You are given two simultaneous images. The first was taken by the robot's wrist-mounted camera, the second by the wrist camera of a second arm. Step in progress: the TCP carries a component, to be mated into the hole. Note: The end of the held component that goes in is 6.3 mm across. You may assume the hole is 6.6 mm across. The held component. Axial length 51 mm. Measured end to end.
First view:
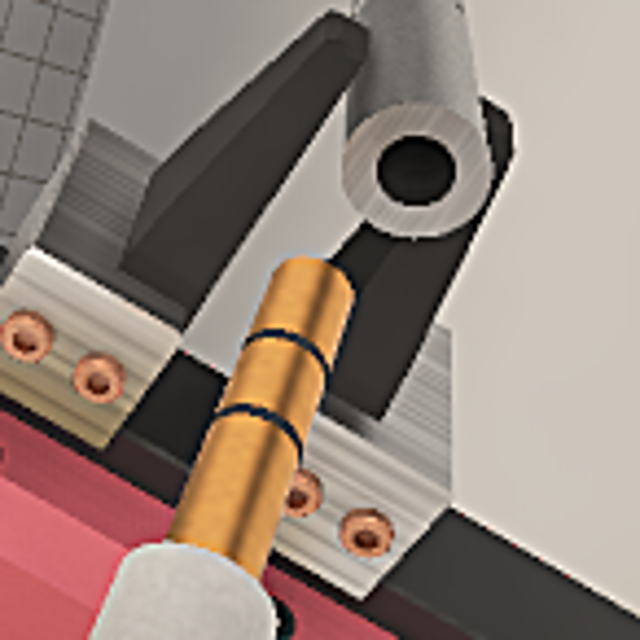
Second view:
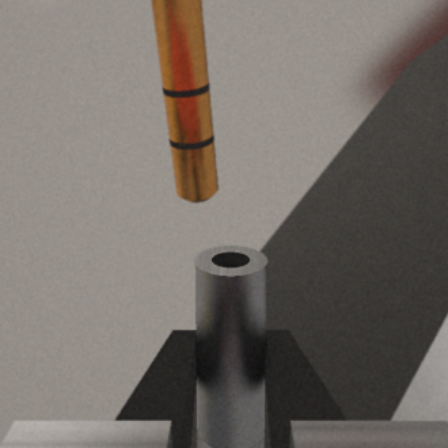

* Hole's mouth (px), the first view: (416, 171)
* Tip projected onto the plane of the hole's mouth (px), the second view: (198, 278)
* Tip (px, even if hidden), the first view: (314, 282)
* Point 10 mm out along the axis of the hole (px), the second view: (230, 202)
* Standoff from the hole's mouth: 13 mm
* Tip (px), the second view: (198, 194)
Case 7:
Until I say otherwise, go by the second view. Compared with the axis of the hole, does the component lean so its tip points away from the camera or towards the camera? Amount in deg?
Away, 15 degrees
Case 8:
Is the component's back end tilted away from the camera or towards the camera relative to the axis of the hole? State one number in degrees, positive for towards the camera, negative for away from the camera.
15
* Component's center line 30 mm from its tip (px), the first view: (196, 601)
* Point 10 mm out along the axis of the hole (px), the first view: (419, 227)
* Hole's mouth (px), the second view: (230, 259)
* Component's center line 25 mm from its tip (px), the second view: (179, 27)
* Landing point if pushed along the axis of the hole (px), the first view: (320, 203)
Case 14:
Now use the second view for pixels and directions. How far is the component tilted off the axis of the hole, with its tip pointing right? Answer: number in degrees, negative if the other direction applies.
4
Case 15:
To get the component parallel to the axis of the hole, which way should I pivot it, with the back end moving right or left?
Right
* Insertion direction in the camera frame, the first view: [0.15, -0.35, 0.92]
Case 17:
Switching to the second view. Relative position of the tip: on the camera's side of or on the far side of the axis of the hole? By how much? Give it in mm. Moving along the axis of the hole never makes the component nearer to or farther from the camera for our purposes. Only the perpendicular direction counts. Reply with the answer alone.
Camera's side, 7 mm
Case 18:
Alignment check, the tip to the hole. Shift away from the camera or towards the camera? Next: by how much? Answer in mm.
Away, 7 mm
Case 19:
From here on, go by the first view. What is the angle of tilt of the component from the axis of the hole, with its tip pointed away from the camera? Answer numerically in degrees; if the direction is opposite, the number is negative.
-11
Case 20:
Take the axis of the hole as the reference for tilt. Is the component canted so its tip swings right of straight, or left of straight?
Right
